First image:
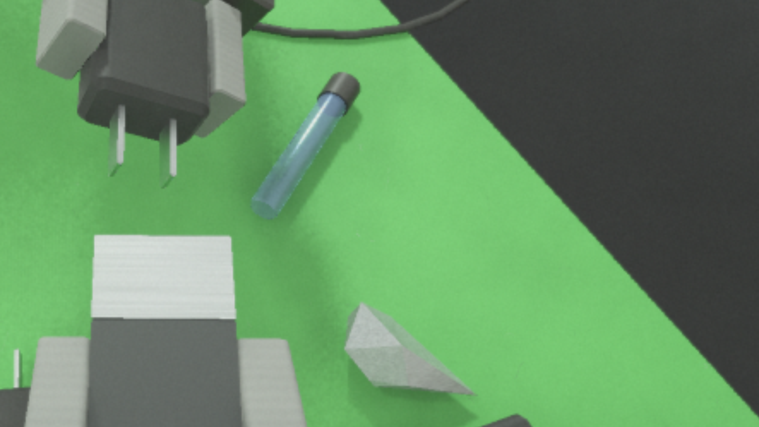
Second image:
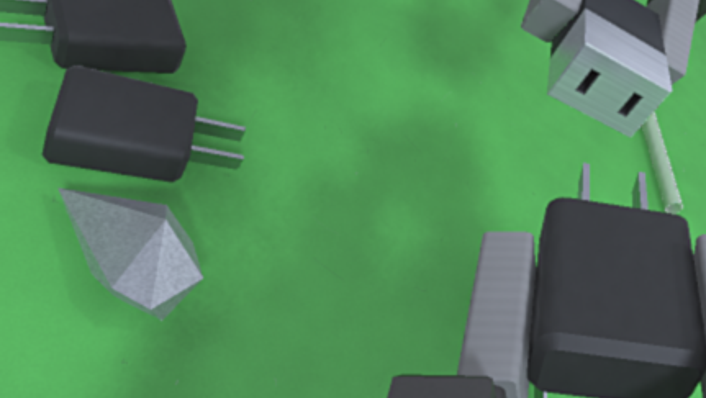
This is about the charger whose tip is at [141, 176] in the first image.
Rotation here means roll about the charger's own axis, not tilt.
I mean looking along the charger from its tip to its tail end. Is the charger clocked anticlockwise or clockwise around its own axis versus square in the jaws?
anticlockwise
